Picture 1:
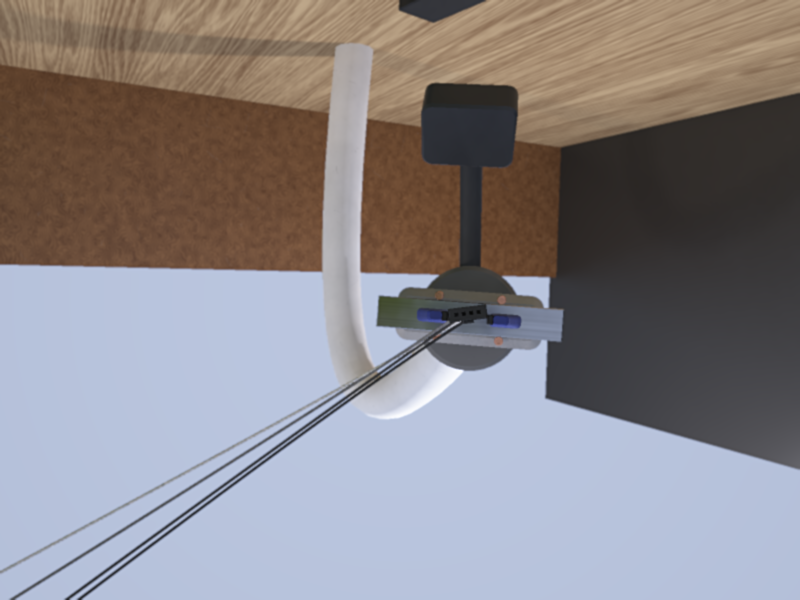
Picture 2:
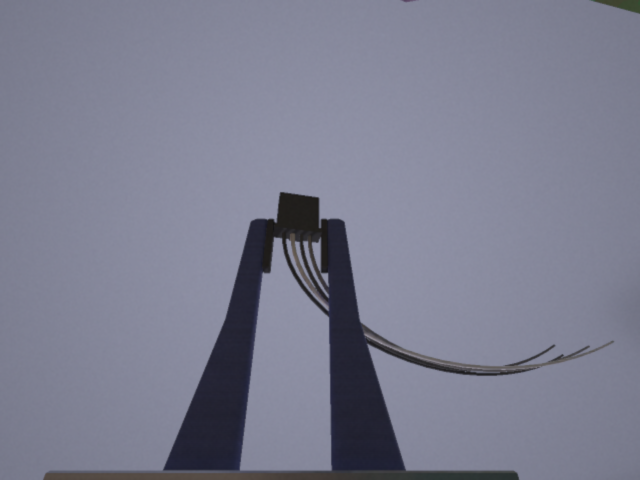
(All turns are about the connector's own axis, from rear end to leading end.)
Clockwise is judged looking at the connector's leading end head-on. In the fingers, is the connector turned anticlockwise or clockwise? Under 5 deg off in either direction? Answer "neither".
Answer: anticlockwise
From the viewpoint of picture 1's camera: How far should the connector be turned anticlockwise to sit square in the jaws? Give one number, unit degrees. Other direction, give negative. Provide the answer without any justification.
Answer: -11
